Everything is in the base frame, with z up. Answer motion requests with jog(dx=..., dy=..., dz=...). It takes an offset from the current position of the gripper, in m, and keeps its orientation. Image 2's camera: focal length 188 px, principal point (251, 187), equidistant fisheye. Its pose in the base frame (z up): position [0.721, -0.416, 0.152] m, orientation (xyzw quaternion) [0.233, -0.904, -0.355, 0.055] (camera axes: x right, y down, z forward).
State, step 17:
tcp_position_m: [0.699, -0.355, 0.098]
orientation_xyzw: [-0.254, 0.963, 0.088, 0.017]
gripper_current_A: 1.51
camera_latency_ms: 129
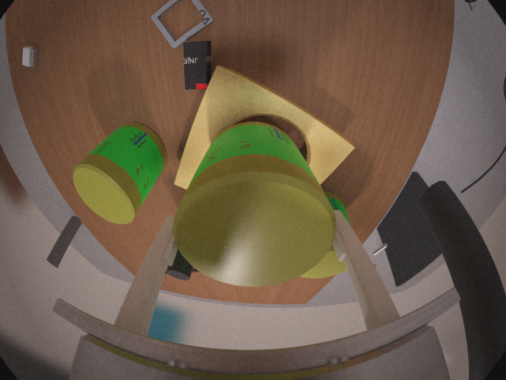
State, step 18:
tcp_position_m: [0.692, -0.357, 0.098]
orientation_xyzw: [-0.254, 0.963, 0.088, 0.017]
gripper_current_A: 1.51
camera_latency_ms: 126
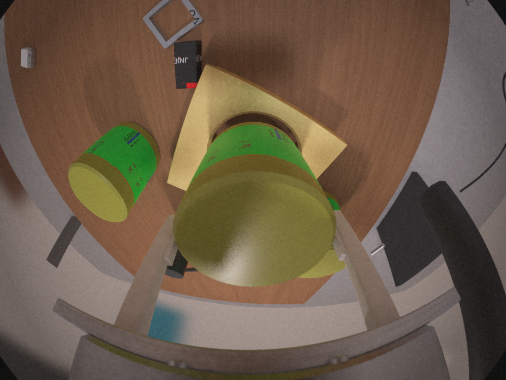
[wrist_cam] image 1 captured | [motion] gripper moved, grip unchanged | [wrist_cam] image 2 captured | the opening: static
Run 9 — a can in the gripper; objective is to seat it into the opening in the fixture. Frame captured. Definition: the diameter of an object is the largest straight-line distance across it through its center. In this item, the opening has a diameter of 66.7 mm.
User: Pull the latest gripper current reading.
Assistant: 1.51 A
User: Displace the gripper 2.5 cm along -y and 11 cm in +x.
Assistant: jog(dx=0.110, dy=-0.025, dz=0.000)
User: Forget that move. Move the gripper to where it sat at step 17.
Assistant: jog(dx=0.007, dy=0.002, dz=0.000)
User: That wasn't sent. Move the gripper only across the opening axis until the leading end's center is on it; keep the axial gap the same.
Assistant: jog(dx=0.000, dy=0.000, dz=0.000)
